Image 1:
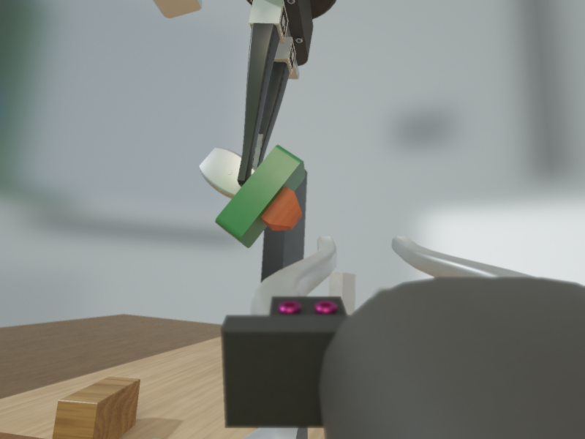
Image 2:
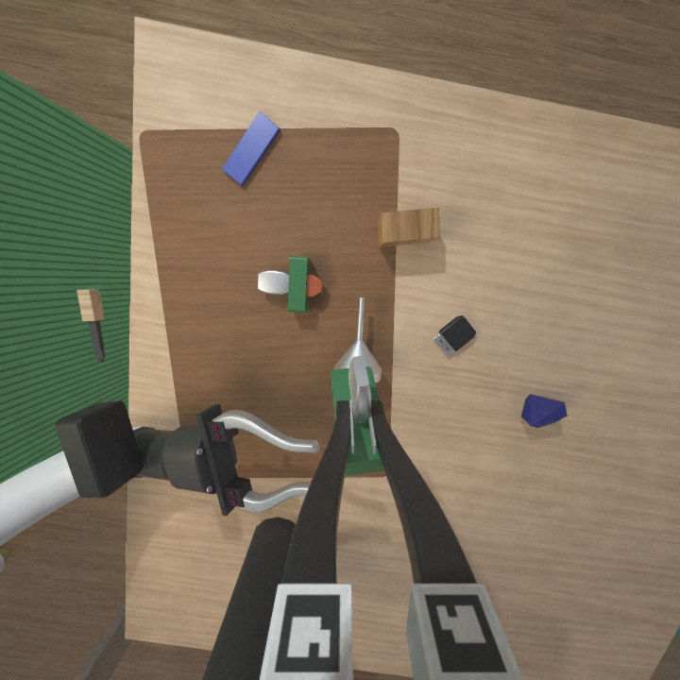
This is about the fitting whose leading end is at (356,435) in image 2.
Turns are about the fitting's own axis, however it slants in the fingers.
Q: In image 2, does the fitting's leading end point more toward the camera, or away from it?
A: Away

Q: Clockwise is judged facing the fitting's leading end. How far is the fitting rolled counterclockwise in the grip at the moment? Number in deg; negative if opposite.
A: -7

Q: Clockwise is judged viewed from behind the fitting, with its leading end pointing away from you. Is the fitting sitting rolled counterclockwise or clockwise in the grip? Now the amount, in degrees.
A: 7° counterclockwise

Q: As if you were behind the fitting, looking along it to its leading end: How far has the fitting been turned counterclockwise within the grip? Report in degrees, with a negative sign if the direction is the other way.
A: 7

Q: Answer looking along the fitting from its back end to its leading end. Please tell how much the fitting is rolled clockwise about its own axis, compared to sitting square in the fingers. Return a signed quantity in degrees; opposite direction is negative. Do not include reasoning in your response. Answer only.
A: -7
